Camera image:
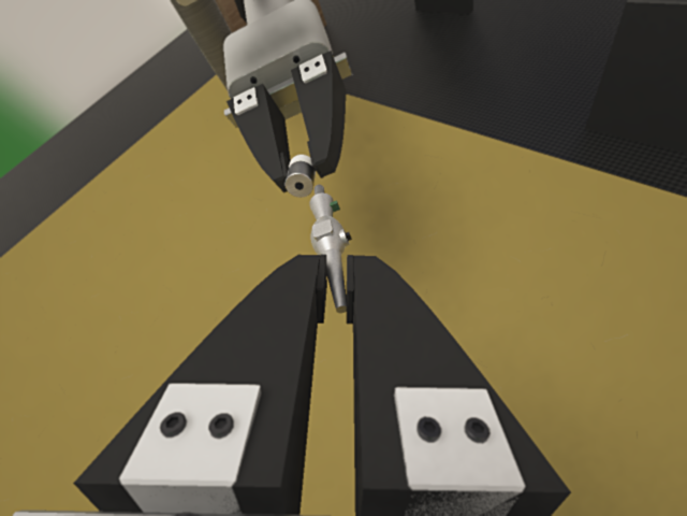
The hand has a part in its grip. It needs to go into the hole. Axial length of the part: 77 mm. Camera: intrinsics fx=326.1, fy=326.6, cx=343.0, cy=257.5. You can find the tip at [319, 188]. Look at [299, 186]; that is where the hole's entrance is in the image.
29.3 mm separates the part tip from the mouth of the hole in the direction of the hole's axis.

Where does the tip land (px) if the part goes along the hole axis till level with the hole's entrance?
[322, 159]

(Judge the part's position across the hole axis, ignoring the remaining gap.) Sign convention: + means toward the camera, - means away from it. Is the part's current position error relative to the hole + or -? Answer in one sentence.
The error is +.

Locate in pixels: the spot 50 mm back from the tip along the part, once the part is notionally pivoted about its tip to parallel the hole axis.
[310, 259]

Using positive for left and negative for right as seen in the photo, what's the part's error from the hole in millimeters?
-10.9 mm

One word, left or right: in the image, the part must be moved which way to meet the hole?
left

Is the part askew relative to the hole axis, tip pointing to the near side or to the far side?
far side

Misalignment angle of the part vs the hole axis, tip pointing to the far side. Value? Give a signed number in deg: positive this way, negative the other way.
4

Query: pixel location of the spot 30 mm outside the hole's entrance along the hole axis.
[293, 216]

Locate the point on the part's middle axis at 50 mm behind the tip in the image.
[331, 254]

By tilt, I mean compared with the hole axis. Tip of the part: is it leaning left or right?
Left.

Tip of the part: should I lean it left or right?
Right.

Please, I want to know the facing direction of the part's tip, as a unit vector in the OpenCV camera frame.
[-0.15, -0.67, 0.73]
